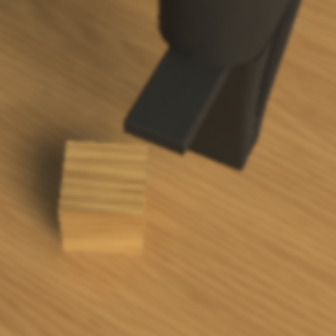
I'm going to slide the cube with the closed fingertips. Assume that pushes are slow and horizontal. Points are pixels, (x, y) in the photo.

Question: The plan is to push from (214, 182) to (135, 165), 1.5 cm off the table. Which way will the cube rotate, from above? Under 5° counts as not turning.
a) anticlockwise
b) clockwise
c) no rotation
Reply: a
